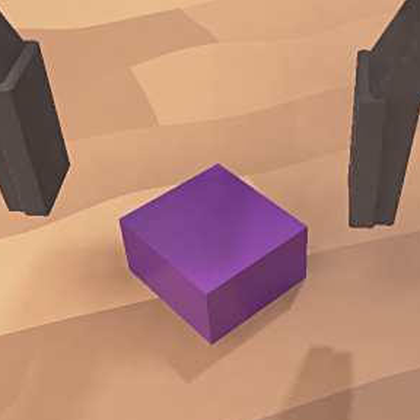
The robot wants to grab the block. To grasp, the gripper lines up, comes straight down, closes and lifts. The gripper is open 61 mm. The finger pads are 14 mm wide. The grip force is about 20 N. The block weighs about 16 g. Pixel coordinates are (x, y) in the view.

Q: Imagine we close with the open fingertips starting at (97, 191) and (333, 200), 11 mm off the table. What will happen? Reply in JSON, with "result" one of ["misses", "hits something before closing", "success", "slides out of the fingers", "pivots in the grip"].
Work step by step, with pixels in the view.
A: Way in: clear.
The fingers overlap it by 6 mm from their tips.
They meet a corner or a slope.
That's too steep for friction to hold.
Answer: {"result": "slides out of the fingers"}
